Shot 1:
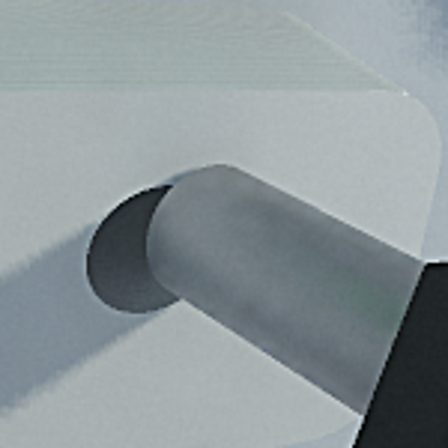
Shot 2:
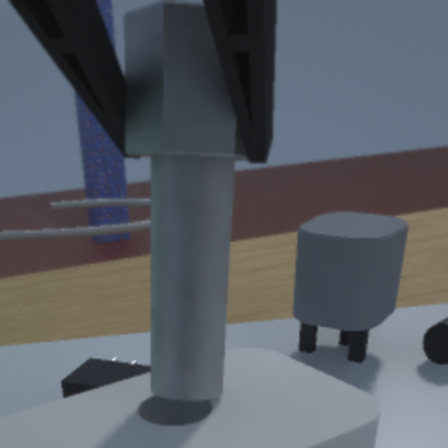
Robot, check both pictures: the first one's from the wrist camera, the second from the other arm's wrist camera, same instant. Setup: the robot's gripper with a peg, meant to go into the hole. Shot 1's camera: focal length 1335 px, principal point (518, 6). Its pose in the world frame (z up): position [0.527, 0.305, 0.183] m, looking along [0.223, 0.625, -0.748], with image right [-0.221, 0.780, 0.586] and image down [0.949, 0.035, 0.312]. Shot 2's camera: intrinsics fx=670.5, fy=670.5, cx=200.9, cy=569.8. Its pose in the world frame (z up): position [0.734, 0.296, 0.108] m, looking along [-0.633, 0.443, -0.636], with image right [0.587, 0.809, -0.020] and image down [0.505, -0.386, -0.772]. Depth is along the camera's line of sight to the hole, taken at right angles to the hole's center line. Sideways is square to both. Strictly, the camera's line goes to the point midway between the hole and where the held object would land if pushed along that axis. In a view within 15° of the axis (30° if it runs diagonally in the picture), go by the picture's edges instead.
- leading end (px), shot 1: (206, 230)
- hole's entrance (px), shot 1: (155, 249)
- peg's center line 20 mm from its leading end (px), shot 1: (298, 282)
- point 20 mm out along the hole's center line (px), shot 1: (219, 324)
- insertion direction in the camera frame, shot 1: [-0.59, -0.31, 0.75]
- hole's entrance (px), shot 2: (175, 408)
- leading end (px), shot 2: (186, 390)
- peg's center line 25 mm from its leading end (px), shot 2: (189, 282)
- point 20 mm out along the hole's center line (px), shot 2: (171, 326)
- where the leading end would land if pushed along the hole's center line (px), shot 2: (186, 397)
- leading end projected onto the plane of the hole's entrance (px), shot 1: (201, 224)
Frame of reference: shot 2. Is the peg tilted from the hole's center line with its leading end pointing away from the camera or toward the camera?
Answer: toward
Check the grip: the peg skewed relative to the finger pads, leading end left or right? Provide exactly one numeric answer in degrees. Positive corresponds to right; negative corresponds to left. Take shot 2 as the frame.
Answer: +1
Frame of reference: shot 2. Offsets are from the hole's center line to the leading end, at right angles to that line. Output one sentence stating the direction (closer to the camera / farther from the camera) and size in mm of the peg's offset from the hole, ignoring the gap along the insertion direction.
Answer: The peg is 6 mm farther from the camera.
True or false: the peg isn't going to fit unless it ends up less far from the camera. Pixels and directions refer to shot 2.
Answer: True
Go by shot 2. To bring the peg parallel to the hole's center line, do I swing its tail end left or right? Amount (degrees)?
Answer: left, 4 degrees
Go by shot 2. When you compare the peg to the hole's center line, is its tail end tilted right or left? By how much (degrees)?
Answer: right, 4 degrees
